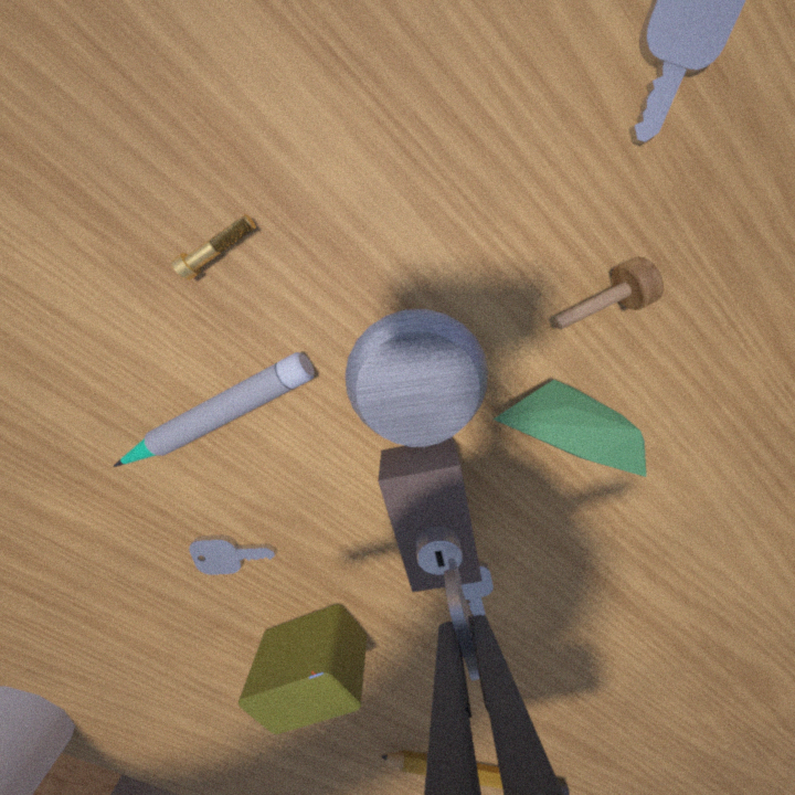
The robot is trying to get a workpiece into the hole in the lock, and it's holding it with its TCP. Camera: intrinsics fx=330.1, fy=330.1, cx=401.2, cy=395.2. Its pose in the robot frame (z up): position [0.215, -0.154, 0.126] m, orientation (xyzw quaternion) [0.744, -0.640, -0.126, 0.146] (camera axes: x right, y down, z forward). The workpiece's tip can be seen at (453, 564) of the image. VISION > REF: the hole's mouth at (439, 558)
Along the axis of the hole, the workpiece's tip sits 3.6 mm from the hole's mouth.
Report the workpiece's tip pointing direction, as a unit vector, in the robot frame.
[-0.35, -0.12, -0.93]
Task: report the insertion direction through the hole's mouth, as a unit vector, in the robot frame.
[0.00, 0.00, -1.00]
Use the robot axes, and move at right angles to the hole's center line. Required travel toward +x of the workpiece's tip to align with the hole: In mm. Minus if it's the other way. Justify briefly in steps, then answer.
Move to the right ≈ -4.9 mm, along [0.30, -0.95, 0.00]
Move away from the viewer ≈ 0.3 mm, along [-0.95, -0.30, 0.00]
x: -4.9 × 0.3 + 0.3 × -0.95 = -1.8 mm
=> -1.8
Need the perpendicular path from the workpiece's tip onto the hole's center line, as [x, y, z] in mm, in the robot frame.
[-1.8, 4.6, 0.0]
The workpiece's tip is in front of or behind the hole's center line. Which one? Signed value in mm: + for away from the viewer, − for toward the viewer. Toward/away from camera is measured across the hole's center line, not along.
-0.3
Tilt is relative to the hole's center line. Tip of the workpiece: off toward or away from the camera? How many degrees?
Away, 22°
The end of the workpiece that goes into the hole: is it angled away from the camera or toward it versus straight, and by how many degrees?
Away from the camera, 22°
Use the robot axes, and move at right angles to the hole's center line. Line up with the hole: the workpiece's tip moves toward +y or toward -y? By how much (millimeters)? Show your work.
Move to the right ≈ -4.9 mm, along [0.30, -0.95, 0.00]
Move away from the viewer ≈ 0.3 mm, along [-0.95, -0.30, 0.00]
y: -4.9 × -0.95 + 0.3 × -0.3 = 4.6 mm
=> 4.6 mm +y
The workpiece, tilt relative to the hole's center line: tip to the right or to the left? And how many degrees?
0 deg
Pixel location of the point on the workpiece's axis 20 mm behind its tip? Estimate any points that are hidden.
(459, 597)
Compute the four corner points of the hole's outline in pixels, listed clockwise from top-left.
(434, 551), (441, 550), (445, 566), (438, 567)
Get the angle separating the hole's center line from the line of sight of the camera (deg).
49
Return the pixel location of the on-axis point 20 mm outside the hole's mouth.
(446, 609)
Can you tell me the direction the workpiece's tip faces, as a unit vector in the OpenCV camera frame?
[0.07, -0.02, 1.00]
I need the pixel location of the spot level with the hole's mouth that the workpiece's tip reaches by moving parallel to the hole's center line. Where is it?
(452, 556)
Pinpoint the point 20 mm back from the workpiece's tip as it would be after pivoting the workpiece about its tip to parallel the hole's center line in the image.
(462, 617)
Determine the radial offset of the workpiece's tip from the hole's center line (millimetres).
4.9
